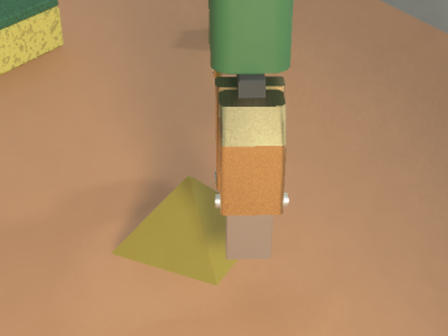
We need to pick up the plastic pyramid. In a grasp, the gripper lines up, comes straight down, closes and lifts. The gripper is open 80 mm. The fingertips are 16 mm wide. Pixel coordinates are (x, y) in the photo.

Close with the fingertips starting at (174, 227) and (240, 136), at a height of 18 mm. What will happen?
It slips out of the fingers as they lift.
